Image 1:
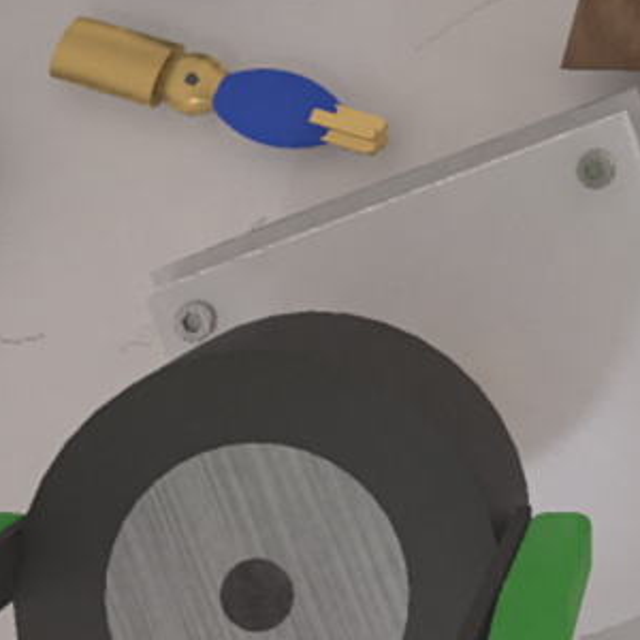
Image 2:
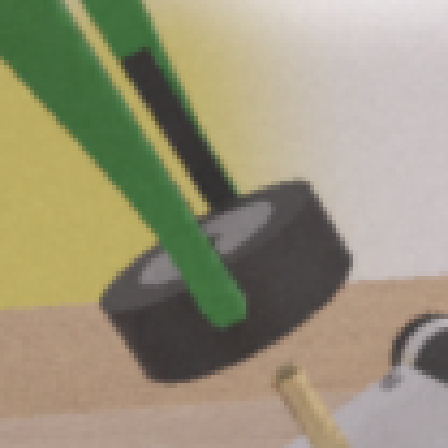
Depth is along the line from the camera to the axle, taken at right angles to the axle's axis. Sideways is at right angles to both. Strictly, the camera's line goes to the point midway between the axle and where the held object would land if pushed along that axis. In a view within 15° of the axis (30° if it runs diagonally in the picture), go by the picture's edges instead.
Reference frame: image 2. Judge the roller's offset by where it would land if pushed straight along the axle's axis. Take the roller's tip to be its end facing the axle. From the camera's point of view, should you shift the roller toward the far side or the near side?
The near side

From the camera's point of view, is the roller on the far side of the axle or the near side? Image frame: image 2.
The far side
